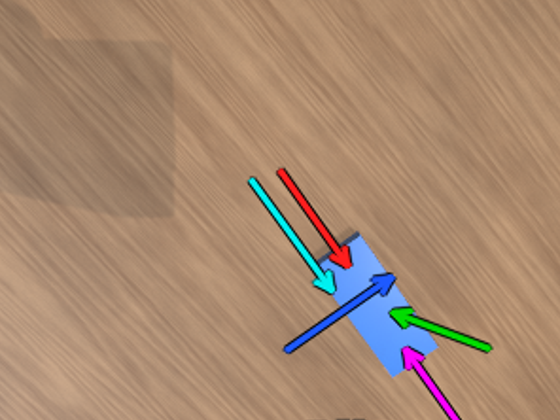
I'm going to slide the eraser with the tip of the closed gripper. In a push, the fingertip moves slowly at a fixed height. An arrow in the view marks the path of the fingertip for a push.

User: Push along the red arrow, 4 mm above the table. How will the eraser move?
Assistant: It slides along with almost no turn.

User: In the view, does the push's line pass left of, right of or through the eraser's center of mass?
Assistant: Through it

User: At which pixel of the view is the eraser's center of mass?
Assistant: (375, 305)

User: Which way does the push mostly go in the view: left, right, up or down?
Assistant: down

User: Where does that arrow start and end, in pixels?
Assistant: From (281, 171) to (347, 264)
